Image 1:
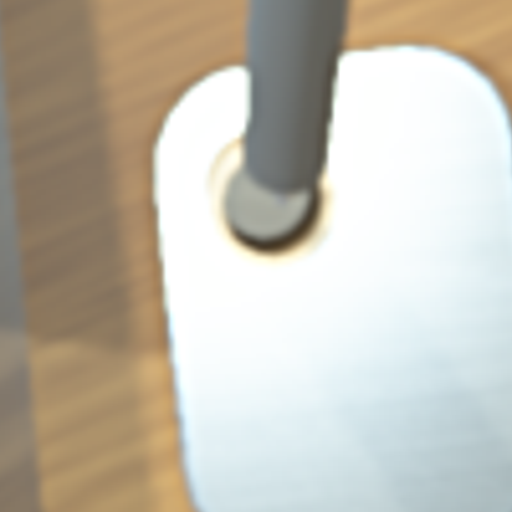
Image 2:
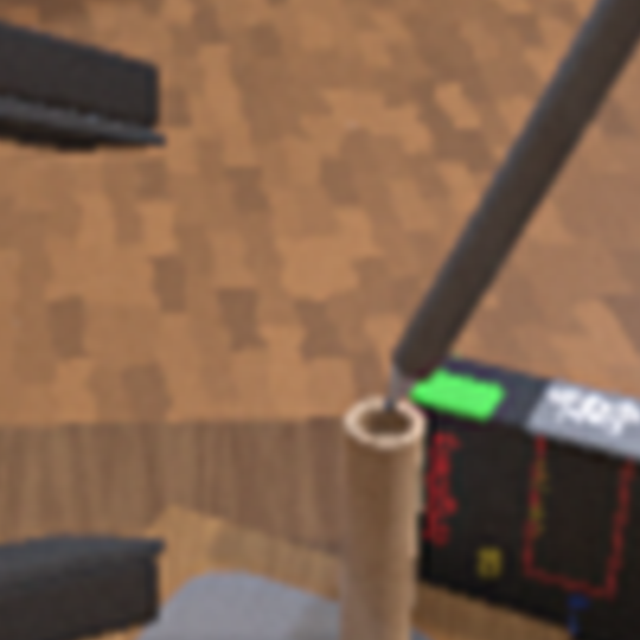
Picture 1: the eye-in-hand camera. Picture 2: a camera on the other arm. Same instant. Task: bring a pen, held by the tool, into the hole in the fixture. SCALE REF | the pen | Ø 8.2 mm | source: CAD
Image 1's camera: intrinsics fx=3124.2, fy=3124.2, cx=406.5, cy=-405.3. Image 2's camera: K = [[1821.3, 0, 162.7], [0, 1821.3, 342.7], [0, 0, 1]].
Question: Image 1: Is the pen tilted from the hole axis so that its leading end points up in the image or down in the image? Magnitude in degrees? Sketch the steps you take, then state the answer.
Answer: Leading end at (282, 198)
30 mm back along its center line: (293, 69)
If it were straight, that would be at (293, 210)
The difference has a component of 141.2 px up in the image
At about 12.17 px/mm, that's 141.2 / 12.17 = 11.6 mm
Its rear end leans asin(11.6 / 30) = 23° that way, so its leading end points down in the image
So: down, 23°
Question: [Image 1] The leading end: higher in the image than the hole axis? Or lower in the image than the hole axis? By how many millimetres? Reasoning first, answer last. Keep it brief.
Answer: Leading end at (282, 198), hole at (273, 203)
Gap along the axis ≈ 3.4 mm
Pushed straight in, it lands at (281, 196)
Its miss has a component of 6.7 px up in the image
Scale that way ≈ 10.92 px/mm
Offset = 6.7 / 10.92 = 0.6 mm
So: higher, 0.6 mm
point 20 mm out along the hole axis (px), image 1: (279, 211)
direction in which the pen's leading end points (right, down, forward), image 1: [-0.06, 0.53, 0.85]
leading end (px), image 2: (386, 408)
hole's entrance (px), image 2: (384, 422)
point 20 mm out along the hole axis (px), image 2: (390, 320)
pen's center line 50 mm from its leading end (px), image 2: (517, 190)
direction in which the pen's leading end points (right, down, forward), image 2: [-0.30, 0.66, 0.69]
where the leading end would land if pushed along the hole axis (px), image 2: (385, 425)
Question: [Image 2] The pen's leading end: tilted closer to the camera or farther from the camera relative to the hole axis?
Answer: farther
